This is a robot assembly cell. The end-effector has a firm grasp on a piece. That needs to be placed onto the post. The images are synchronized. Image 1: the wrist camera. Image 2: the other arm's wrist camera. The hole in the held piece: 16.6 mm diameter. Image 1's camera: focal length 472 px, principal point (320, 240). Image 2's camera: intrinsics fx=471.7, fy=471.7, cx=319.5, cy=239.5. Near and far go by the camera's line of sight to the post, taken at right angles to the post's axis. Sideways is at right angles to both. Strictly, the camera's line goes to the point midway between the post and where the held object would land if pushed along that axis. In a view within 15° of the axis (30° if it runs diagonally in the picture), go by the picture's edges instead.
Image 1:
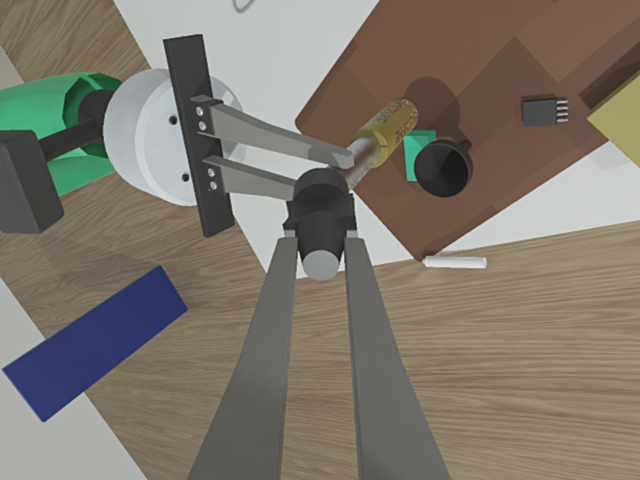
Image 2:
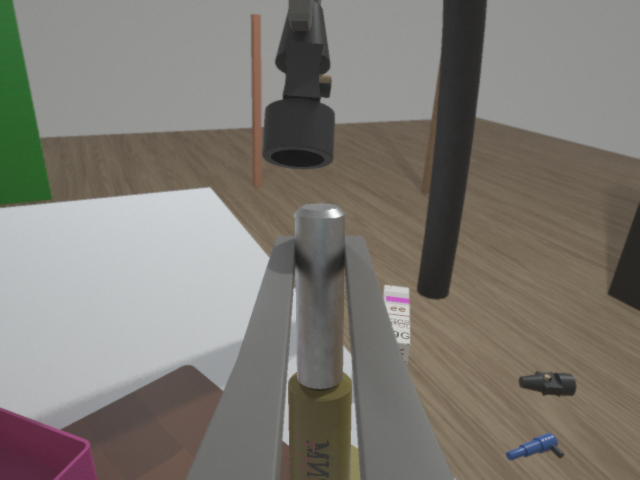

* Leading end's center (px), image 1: (321, 192)
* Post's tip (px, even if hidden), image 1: (324, 193)
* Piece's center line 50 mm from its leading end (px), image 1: (320, 265)
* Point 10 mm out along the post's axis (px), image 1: (314, 202)
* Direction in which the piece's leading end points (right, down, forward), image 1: [0.01, -0.53, 0.85]
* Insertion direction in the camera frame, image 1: [0.40, -0.47, 0.79]
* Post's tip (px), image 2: (319, 206)
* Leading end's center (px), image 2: (297, 158)
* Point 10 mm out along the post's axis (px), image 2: (319, 174)
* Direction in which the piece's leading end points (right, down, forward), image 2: [-0.05, 0.99, -0.15]
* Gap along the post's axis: 14.2 mm
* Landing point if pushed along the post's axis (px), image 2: (298, 203)
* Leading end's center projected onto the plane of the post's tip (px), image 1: (334, 179)

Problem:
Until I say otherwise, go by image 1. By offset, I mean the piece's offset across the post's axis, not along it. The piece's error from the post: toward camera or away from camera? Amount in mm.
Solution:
Toward camera, 8.6 mm.

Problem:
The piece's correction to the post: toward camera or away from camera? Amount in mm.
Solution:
Away from camera, 8.6 mm.

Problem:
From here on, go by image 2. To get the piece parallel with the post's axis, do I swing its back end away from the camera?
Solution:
No

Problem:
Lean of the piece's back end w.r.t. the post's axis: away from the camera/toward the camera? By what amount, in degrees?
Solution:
Away, 23 deg
